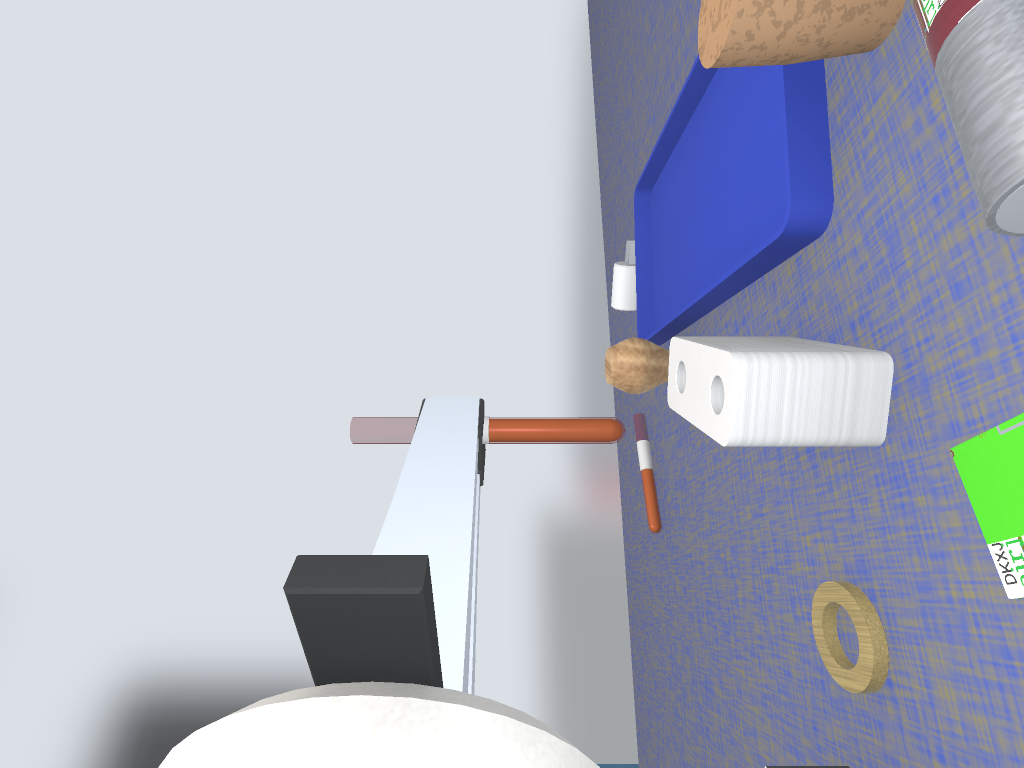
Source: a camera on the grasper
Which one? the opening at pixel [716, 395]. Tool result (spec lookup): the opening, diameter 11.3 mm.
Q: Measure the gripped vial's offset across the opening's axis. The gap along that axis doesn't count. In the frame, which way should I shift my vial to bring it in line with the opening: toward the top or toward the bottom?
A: top
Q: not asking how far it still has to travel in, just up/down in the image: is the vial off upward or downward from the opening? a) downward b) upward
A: a
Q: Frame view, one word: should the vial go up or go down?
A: up
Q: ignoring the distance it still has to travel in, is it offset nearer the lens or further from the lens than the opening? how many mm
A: further from the lens, 25 mm
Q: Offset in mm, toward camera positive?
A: -25 mm
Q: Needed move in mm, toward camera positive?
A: 25 mm
